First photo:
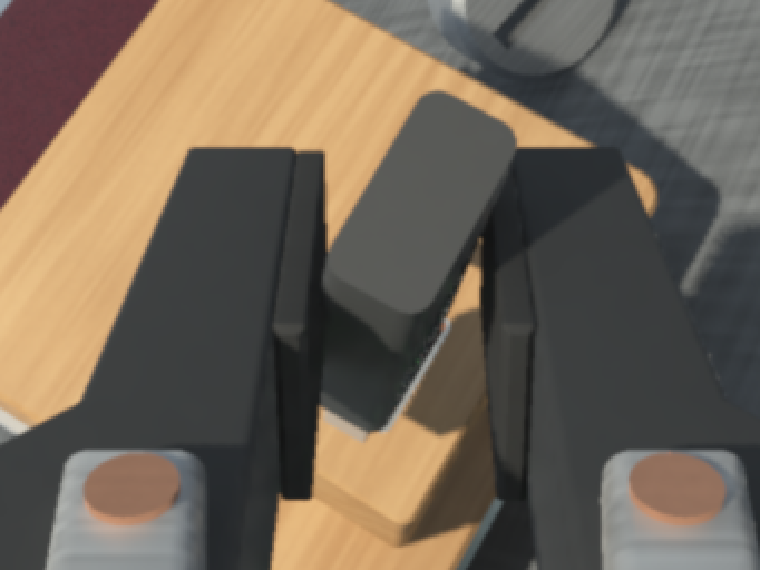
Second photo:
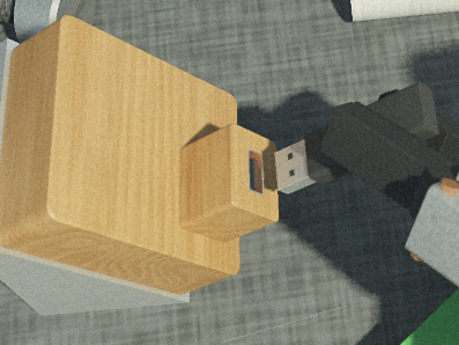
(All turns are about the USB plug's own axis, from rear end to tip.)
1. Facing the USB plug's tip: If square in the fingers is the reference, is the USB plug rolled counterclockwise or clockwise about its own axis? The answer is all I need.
Counterclockwise

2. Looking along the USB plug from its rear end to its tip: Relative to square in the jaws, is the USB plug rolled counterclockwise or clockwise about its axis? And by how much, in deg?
Clockwise, 29 degrees

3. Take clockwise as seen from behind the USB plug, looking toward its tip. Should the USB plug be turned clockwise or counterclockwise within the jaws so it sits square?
Counterclockwise
